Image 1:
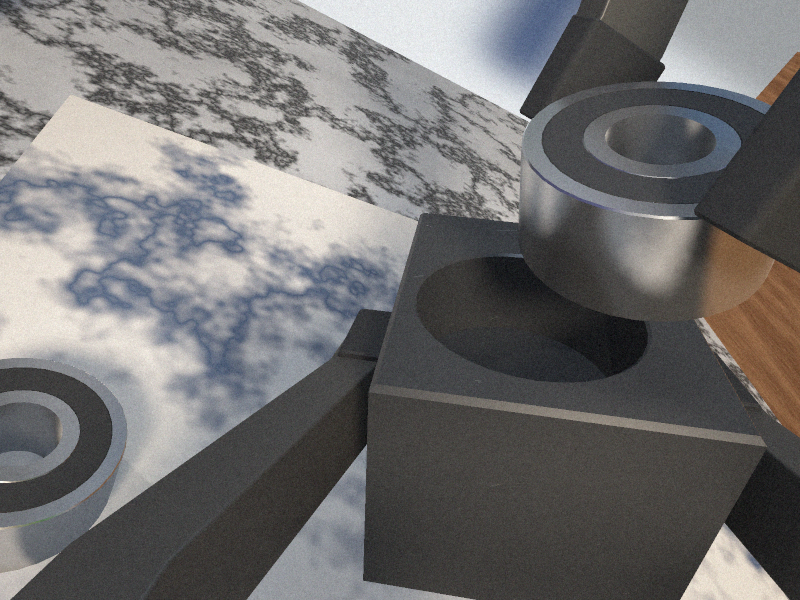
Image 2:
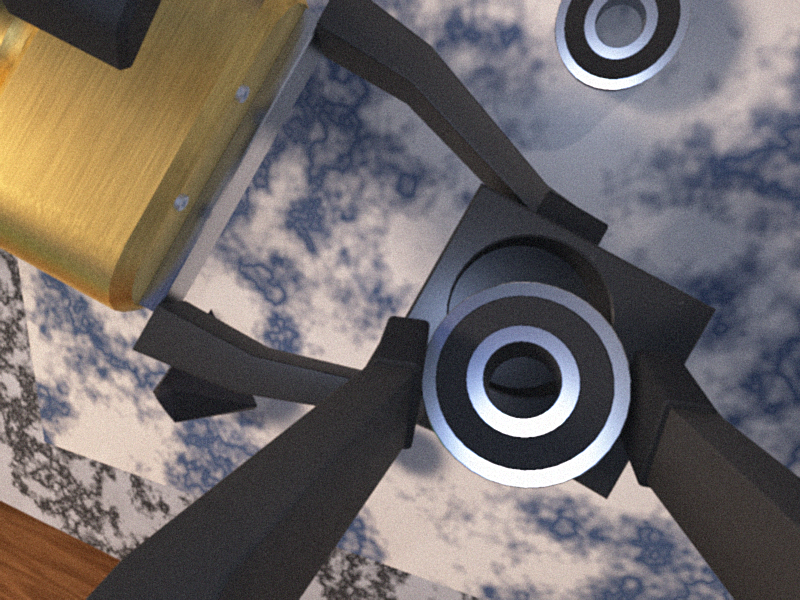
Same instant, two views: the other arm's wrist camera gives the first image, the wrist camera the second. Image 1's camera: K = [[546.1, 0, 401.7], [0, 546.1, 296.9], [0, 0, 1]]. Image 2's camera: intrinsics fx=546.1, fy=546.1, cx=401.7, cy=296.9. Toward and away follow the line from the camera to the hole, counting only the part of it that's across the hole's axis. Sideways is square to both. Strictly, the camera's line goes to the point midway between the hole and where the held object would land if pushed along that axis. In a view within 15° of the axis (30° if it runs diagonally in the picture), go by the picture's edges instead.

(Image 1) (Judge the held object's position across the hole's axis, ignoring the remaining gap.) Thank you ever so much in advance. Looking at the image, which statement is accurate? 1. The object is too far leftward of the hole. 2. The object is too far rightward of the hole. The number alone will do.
2
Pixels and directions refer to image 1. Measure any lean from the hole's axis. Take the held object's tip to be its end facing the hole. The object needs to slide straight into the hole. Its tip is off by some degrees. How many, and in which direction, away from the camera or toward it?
15.1 degrees, away from the camera.
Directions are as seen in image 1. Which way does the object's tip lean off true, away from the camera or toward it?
Away
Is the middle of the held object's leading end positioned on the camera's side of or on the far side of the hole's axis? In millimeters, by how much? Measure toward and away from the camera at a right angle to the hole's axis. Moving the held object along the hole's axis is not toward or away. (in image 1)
Far side, 10.2 mm
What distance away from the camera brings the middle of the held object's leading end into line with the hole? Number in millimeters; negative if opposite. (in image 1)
-10.2
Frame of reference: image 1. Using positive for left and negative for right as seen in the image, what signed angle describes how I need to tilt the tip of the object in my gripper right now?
4.4°
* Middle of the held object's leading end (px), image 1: (636,236)
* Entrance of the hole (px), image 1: (529,306)
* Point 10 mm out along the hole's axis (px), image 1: (538,262)
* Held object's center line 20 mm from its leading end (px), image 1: (658,143)
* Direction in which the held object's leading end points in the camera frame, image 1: [0.12, 0.71, 0.69]
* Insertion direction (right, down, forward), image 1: [-0.05, 0.85, 0.52]
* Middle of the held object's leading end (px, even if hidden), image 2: (522,390)
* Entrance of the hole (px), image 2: (529,316)
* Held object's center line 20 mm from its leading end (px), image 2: (521,380)
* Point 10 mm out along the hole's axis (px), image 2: (534,316)
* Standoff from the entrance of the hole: 14.9 mm
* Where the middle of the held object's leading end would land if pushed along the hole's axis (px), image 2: (515,383)
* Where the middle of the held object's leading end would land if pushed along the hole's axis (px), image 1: (616,301)
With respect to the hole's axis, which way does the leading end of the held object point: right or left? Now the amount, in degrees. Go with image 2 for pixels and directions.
Right, 7.8°
